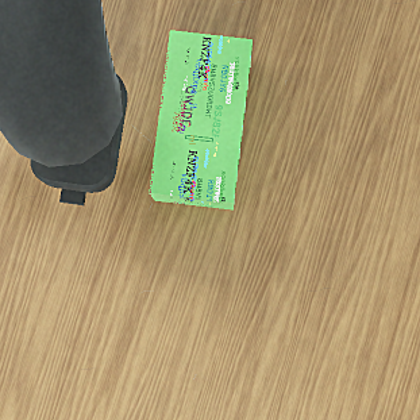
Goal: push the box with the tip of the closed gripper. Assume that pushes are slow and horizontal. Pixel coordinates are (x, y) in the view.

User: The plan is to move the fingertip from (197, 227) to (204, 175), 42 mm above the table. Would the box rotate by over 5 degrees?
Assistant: No
